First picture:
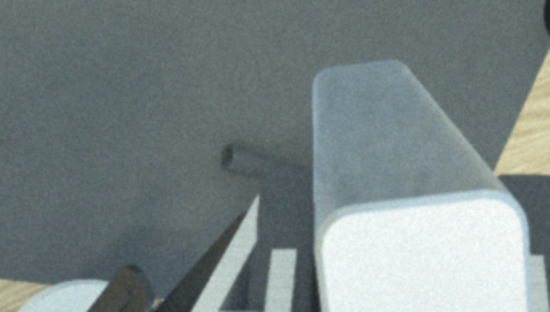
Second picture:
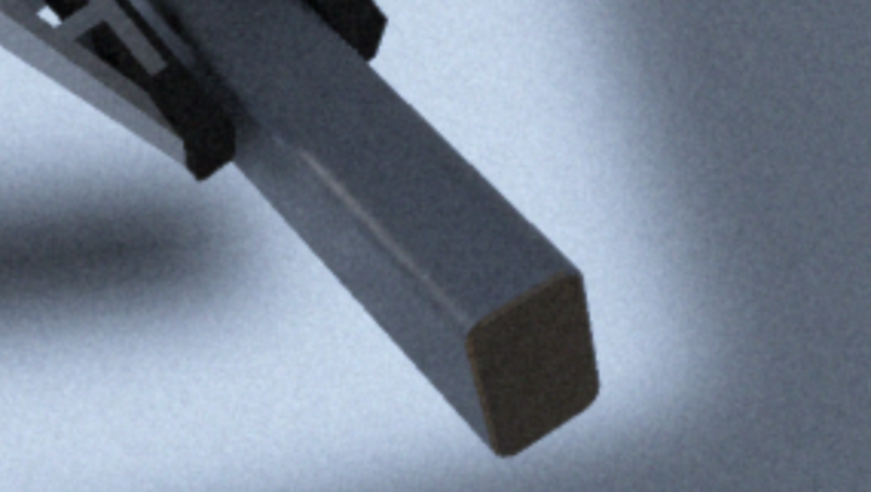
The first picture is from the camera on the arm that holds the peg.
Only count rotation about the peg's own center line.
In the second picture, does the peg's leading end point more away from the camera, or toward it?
toward

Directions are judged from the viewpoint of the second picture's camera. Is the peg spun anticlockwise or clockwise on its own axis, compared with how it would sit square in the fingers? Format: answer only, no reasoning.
clockwise
